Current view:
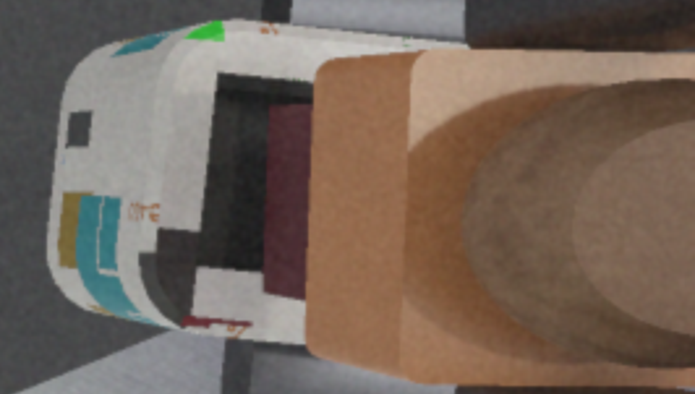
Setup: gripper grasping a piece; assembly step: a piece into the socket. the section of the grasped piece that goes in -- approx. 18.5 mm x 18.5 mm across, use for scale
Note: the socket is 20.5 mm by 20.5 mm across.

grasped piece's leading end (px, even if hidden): [353, 200]
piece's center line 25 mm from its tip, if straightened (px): [473, 203]
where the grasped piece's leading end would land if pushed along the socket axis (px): [305, 199]
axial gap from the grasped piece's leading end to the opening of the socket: 0.012 m
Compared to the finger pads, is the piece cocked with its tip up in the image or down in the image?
up
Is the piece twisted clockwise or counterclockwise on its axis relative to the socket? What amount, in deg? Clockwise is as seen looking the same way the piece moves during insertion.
5 degrees counterclockwise
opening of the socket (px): [301, 179]
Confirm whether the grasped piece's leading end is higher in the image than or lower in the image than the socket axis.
lower
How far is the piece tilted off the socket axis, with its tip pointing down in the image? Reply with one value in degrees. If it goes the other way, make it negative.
-1
